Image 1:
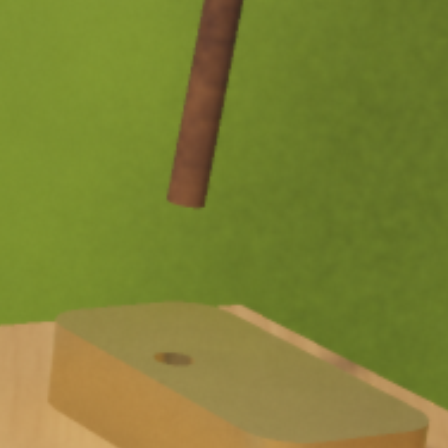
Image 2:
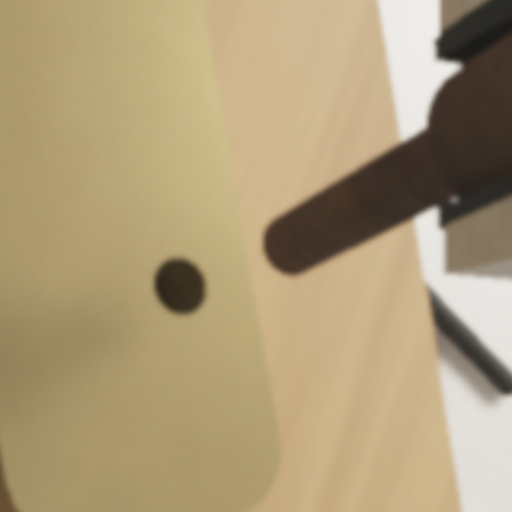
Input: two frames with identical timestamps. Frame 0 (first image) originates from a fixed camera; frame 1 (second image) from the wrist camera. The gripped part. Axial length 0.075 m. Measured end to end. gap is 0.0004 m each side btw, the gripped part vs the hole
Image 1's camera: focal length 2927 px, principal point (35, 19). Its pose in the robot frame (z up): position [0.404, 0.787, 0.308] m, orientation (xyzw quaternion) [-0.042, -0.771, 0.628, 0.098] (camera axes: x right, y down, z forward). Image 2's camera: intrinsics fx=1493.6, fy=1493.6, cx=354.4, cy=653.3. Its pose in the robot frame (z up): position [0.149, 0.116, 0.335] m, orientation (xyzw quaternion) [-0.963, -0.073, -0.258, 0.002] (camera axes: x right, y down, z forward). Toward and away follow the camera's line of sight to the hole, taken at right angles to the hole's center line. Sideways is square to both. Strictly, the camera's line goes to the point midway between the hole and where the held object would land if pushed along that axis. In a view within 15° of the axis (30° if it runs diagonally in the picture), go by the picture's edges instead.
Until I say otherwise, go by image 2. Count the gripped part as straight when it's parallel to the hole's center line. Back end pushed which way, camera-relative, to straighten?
Away from the camera.
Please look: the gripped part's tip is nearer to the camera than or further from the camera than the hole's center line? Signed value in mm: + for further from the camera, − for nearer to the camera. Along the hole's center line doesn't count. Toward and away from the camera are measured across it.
+1
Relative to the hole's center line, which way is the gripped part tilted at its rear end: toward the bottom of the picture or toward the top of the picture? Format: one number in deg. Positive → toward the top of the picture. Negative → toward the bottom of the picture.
+2
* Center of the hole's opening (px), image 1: (174, 359)
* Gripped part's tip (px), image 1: (185, 202)
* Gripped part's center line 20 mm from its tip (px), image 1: (202, 115)
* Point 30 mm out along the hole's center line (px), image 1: (188, 229)
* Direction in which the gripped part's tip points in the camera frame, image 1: [-0.17, 0.97, 0.16]
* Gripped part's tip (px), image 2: (290, 245)
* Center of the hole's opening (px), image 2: (180, 286)
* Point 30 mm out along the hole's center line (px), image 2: (263, 248)
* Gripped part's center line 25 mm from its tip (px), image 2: (367, 203)
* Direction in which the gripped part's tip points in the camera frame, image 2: [-0.43, -0.04, 0.90]
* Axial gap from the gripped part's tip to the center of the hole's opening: 36 mm
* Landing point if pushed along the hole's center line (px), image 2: (187, 291)
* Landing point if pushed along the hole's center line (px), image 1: (168, 358)
